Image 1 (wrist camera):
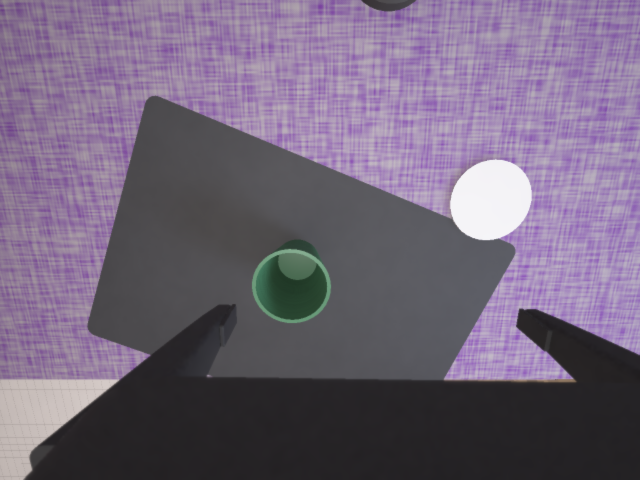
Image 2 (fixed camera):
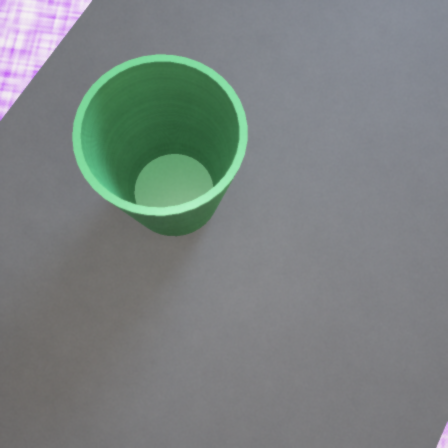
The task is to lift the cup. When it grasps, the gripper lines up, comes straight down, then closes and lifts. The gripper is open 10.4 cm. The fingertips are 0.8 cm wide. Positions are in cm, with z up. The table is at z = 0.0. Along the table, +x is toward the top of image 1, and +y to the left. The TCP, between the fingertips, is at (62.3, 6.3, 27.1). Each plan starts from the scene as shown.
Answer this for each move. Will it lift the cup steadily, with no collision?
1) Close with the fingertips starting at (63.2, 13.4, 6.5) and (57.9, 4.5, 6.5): No
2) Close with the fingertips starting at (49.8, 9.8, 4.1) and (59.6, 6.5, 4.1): No
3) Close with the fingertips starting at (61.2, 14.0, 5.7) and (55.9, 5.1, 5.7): No
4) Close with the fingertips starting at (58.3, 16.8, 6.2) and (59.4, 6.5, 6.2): No
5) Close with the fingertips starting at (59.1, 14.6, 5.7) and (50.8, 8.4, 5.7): Yes
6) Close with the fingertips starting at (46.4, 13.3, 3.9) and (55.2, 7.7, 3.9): No
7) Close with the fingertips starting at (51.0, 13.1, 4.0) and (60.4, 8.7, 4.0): Yes
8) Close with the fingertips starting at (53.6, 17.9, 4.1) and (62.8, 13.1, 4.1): No
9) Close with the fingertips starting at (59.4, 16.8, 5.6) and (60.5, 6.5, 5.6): No
